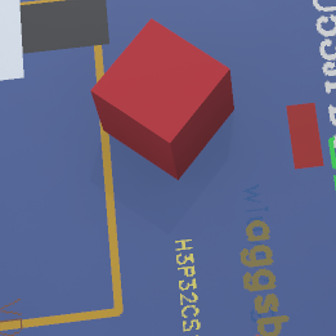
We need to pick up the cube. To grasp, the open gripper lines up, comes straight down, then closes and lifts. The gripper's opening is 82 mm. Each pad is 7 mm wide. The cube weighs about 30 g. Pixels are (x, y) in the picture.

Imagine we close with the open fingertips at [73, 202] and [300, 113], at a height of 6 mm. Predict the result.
It slips out as the fingers close.
